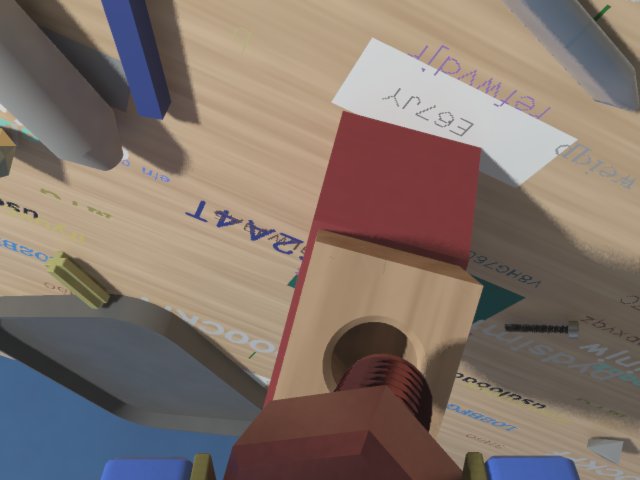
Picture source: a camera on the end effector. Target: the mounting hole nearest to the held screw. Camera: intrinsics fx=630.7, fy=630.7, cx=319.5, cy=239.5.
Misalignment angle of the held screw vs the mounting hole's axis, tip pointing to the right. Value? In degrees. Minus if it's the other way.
13

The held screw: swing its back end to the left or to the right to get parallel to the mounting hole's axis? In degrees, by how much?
Right, 13 degrees

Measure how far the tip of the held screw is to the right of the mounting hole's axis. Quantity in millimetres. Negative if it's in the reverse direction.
0.9

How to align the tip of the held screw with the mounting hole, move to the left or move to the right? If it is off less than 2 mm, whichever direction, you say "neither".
neither
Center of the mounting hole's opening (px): (374, 366)
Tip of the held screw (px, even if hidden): (385, 398)
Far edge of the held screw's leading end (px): (393, 439)
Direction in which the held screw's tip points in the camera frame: [0.24, -0.14, 0.96]
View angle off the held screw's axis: 23 degrees
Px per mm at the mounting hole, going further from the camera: 4.1
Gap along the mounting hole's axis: 20.3 mm
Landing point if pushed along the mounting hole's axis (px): (378, 366)
